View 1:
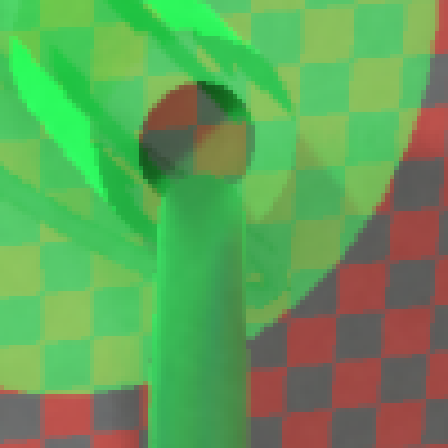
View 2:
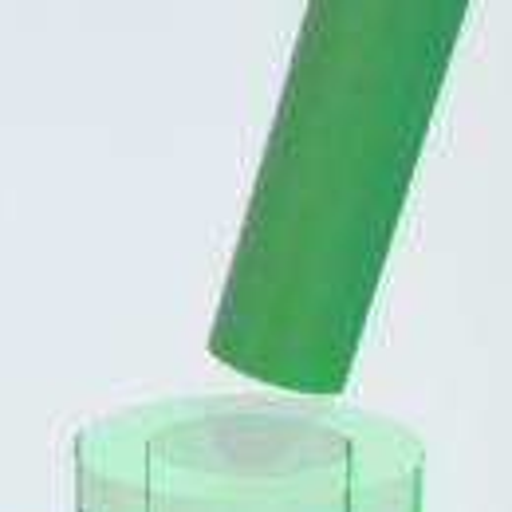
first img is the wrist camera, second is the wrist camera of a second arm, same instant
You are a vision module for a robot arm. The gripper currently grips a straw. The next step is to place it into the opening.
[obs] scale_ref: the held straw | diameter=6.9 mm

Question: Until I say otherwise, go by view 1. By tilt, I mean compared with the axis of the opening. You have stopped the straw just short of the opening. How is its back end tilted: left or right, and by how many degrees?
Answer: Left, 16°

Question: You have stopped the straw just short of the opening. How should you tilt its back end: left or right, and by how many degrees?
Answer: Right, 16°

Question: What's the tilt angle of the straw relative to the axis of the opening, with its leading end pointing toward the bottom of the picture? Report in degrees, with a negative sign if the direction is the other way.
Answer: -3

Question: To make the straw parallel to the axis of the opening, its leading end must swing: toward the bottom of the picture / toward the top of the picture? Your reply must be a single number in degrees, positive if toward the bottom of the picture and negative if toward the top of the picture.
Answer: +3

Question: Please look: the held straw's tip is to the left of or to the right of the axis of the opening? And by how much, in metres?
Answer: 0.0002 m left

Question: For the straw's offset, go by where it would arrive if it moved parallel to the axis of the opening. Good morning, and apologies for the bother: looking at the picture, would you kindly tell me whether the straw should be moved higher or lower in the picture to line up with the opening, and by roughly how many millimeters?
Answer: Higher, by 4.9 mm
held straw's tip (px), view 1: [202, 217]
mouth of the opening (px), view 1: [197, 144]
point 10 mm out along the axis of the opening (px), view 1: [231, 181]
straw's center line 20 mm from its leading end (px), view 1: [200, 313]
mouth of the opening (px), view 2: [249, 444]
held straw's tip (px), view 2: [275, 366]
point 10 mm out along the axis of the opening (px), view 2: [253, 219]
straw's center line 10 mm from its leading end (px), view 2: [341, 152]
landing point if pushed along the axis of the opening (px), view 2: [274, 414]
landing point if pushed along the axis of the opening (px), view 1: [194, 208]
